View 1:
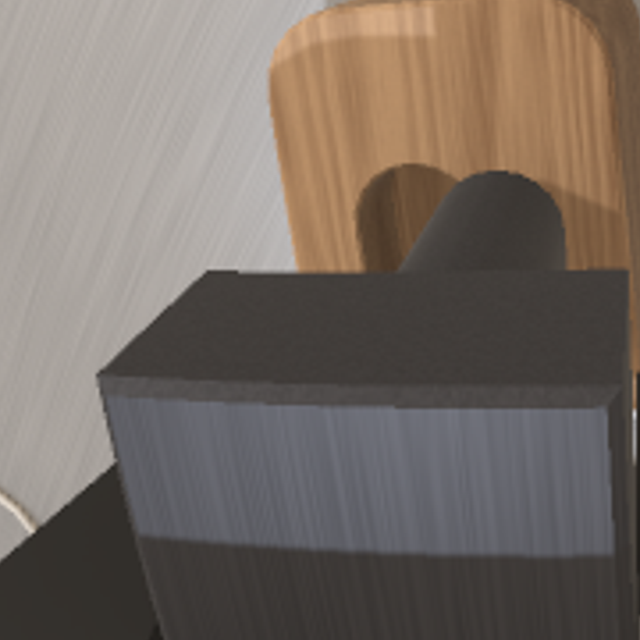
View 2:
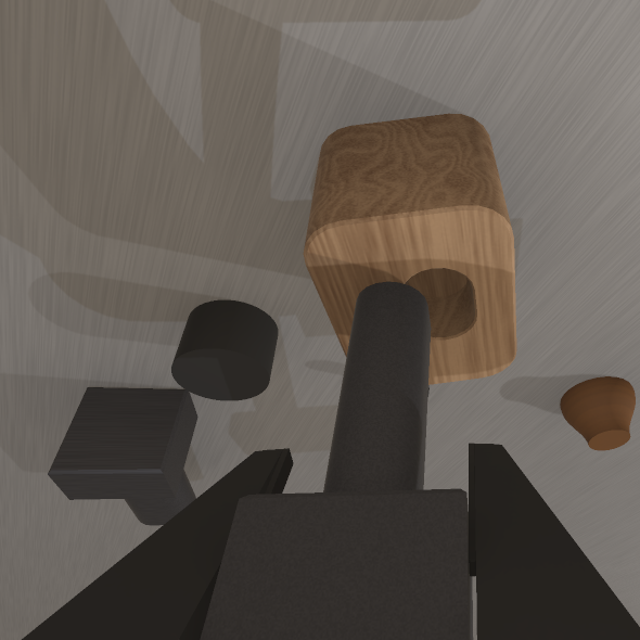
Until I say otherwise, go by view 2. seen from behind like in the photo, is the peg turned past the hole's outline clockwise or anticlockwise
clockwise

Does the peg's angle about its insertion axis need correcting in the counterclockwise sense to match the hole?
Yes.

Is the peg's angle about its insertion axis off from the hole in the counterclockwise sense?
No.

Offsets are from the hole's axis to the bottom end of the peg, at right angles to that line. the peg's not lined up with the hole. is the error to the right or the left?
to the left

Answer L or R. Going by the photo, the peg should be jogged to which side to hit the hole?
R

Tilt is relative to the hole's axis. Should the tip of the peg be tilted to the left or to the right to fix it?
The tip should be tilted to the left.

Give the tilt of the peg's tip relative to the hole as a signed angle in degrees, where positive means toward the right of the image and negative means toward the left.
+5°

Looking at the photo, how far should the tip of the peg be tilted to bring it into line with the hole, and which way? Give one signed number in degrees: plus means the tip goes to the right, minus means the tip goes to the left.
-5°

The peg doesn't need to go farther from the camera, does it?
No, it doesn't.
